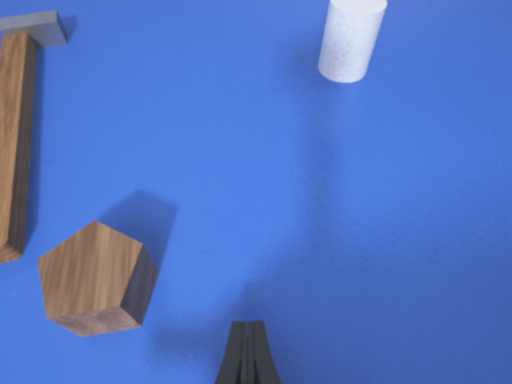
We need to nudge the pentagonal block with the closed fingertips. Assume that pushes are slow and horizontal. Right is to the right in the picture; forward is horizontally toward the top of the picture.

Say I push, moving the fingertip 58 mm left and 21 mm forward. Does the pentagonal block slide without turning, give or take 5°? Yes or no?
Yes

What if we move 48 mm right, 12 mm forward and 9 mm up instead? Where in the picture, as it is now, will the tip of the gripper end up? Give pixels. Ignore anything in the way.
(359, 303)

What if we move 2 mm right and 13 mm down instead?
(253, 343)
